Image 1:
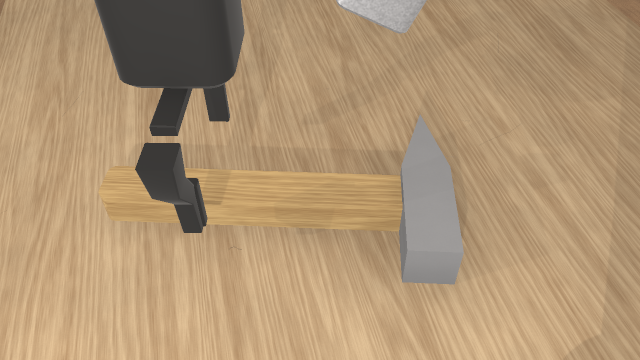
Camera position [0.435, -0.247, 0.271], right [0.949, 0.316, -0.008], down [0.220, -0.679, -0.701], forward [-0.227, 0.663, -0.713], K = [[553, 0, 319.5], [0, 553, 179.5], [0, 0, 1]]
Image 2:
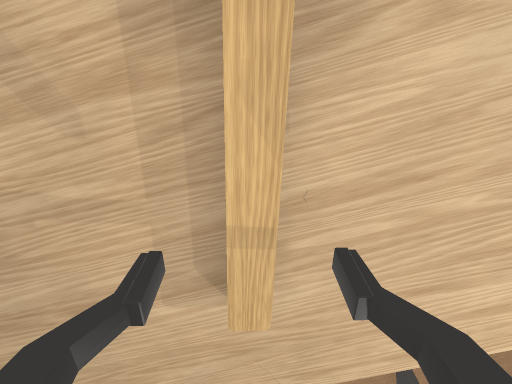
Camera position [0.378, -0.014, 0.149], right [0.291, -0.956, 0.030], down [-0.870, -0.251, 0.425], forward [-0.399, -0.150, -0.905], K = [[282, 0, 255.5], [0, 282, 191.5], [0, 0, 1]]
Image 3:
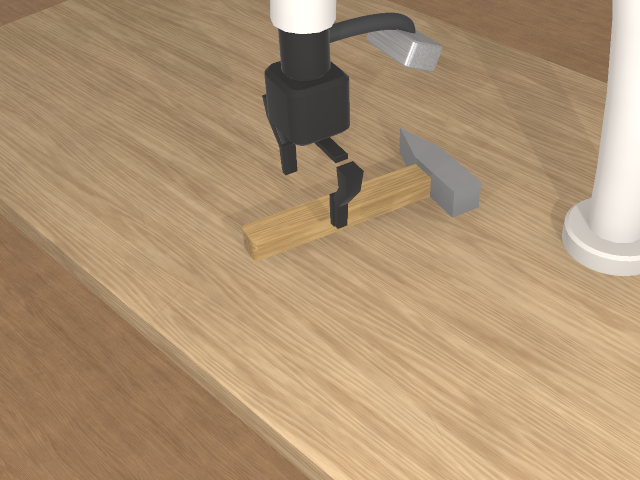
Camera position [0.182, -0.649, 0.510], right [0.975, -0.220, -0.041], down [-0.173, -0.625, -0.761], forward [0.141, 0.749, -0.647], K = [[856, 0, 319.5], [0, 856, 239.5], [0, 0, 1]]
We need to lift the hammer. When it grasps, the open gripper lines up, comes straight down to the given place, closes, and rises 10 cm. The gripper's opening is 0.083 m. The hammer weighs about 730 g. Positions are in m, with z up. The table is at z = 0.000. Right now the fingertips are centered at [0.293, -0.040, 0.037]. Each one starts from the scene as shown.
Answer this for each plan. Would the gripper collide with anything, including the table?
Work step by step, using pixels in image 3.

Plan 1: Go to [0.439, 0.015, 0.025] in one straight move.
Path of the gripper's tip: [313, 196] to [446, 149]
Height above the table: 0.037 m to 0.025 m
After 0.112 m, a finger hits the hammer at [444, 183].
Answer: Yes.

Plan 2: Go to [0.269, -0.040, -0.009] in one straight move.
Path of the gripper's tip: [313, 196] to [290, 240]
Height above the table: 0.037 m to -0.009 m
After 0.042 m, a finger hits the table at [313, 262].
Answer: Yes.
